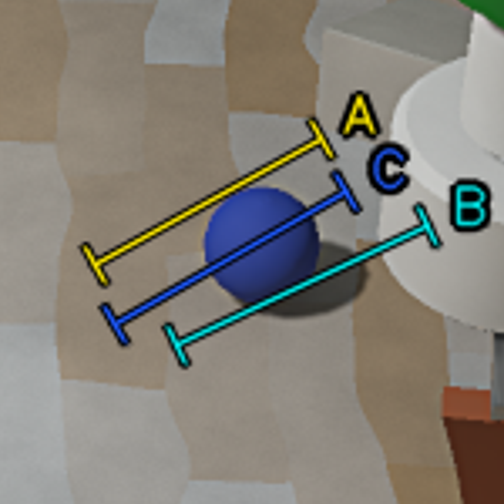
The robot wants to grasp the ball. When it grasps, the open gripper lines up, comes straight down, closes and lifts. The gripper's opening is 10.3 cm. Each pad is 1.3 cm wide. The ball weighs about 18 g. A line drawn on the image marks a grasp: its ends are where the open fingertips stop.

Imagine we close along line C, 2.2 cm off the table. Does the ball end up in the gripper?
Yes
